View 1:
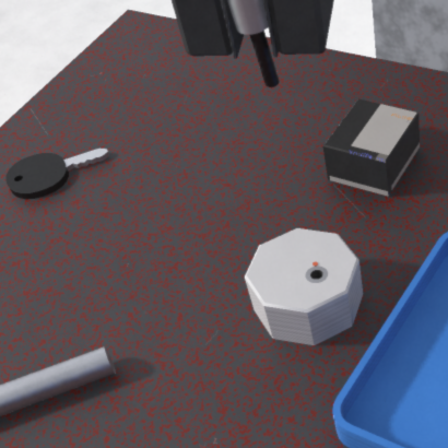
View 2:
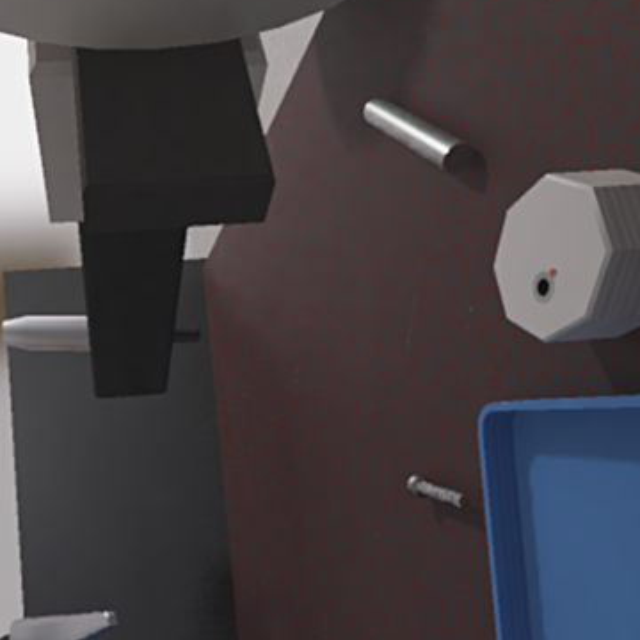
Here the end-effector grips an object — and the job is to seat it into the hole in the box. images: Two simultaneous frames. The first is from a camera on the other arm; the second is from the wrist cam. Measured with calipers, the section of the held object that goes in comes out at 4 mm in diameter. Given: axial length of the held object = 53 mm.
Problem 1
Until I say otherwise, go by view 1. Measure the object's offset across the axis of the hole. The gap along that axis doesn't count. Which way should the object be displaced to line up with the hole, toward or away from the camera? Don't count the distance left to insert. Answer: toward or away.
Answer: away

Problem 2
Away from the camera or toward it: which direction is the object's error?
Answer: Toward the camera.

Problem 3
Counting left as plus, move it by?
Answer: -2 mm

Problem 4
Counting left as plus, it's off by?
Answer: 2 mm

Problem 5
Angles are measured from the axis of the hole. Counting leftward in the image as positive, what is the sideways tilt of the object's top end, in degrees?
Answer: 5°

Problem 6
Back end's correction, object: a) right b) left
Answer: a

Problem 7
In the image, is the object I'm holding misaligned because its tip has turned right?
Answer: Yes
